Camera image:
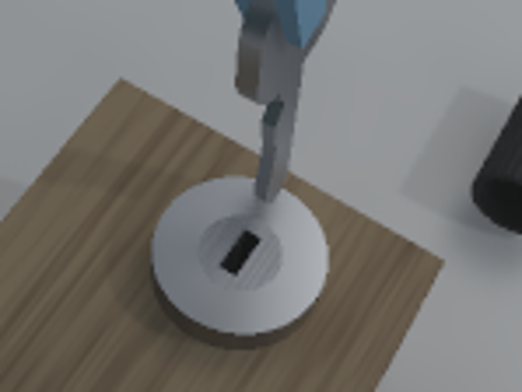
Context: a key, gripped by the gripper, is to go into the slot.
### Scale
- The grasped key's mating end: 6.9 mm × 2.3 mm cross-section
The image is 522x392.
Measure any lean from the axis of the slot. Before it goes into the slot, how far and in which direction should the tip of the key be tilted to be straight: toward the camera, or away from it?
2° away from the camera
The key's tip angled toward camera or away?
toward
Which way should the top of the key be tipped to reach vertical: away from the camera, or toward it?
toward
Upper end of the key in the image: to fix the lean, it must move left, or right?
right
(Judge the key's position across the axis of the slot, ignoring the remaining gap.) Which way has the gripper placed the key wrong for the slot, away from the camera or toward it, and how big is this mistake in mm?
Away from the camera, 10.7 mm.
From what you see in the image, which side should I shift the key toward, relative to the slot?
The left
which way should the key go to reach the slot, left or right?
left
